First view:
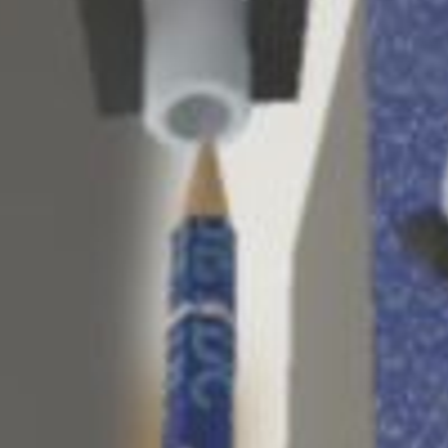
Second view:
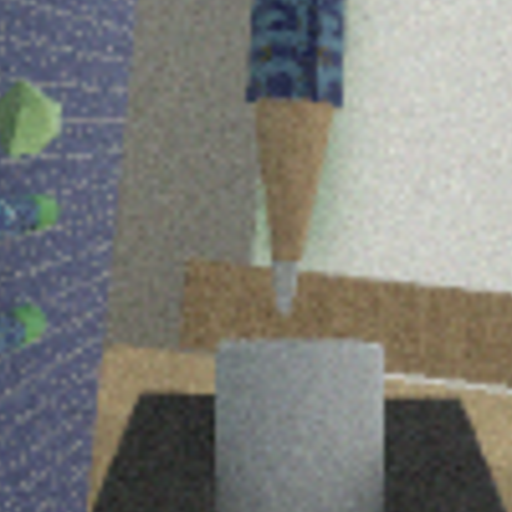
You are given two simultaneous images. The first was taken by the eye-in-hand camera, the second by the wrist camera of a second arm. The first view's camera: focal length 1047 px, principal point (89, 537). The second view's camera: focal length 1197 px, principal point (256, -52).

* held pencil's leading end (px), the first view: (208, 124)
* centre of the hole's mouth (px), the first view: (197, 118)
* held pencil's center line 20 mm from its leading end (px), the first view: (204, 244)
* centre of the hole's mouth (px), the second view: (299, 341)
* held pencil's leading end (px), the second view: (283, 314)
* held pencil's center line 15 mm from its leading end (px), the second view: (292, 143)
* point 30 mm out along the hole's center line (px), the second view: (300, 14)
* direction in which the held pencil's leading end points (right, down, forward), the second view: [-0.06, 0.96, -0.28]
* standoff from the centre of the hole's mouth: 0.22 cm
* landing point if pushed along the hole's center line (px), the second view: (283, 341)
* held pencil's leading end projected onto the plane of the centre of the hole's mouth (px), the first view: (207, 111)
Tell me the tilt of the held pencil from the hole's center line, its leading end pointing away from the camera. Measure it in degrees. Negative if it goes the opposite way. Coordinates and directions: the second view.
3
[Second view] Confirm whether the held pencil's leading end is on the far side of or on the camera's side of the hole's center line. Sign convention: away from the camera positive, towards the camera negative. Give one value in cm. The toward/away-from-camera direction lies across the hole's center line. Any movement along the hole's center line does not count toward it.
-0.13
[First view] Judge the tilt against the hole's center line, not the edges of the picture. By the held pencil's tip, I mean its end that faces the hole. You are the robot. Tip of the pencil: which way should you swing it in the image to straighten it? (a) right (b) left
b
